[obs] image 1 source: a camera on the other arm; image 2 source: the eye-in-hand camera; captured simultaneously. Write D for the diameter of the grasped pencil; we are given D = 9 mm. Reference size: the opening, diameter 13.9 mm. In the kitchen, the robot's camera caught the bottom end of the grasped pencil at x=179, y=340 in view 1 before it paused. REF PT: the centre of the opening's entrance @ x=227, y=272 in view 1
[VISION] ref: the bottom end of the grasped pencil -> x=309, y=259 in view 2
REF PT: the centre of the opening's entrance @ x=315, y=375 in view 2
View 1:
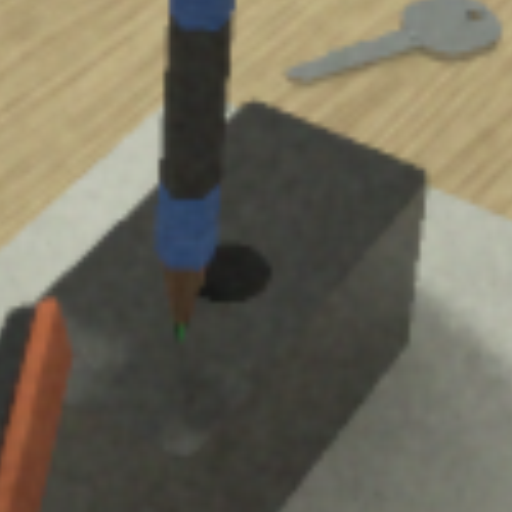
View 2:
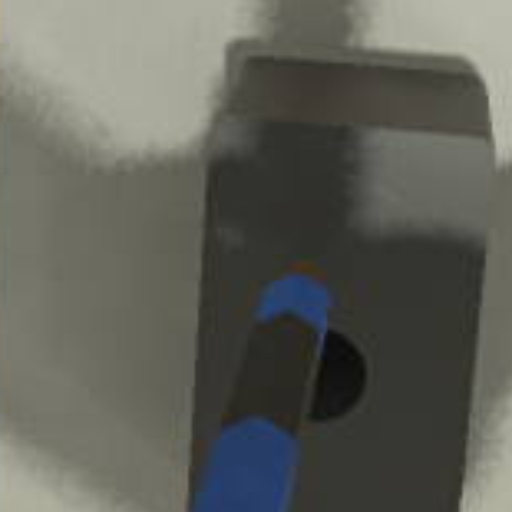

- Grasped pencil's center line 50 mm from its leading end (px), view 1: x=196, y=81
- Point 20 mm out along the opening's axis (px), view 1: x=233, y=175
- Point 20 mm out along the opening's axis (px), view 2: x=304, y=436
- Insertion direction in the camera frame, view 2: [0.05, -0.24, 0.97]
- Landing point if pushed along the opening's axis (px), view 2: x=309, y=259
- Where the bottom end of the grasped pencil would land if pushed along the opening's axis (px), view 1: x=179, y=340
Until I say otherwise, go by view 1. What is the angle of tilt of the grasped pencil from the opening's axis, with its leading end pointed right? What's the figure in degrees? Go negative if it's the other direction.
-1
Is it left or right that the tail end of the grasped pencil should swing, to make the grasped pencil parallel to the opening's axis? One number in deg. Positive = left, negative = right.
1
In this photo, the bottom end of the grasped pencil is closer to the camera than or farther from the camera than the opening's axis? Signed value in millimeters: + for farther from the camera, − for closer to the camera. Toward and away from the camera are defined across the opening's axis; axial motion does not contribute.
-15.1
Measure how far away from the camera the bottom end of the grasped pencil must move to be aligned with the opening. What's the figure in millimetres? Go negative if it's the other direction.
15.1
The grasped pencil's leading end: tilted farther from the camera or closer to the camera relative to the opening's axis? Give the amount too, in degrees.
Farther, 1°
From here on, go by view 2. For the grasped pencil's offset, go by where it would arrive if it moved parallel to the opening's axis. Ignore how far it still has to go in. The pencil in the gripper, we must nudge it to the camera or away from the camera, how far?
Away from the camera, 16.2 mm.
